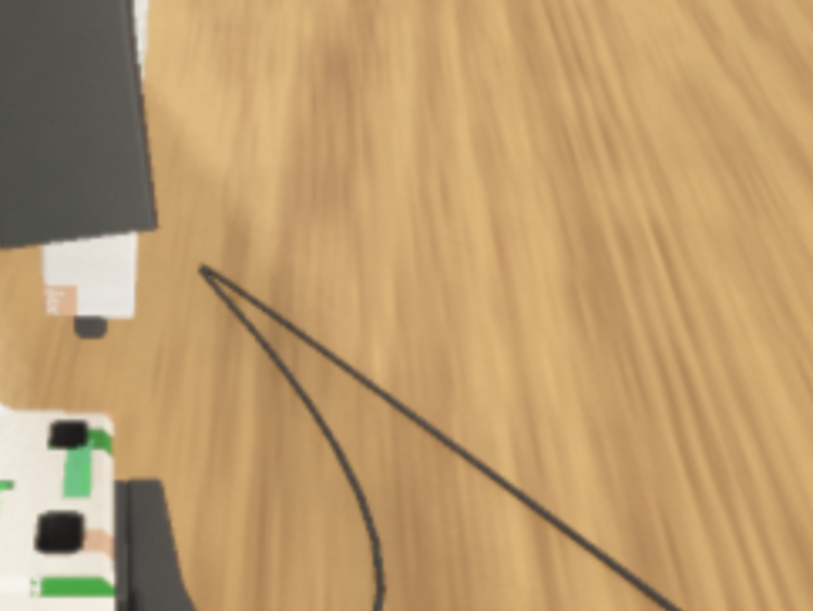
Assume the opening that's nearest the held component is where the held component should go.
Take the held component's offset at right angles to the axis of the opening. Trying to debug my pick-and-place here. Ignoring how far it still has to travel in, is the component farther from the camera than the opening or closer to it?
Closer

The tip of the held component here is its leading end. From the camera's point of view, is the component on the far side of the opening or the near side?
The near side

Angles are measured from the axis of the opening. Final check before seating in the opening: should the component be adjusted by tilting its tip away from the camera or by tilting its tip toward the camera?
It should be adjusted by tilting its tip 19.9° toward the camera.

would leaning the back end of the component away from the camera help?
yes

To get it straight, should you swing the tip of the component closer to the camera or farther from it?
closer

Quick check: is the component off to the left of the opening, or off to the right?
It's off to the right.

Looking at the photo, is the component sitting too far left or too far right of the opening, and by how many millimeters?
Too far right, 4 mm
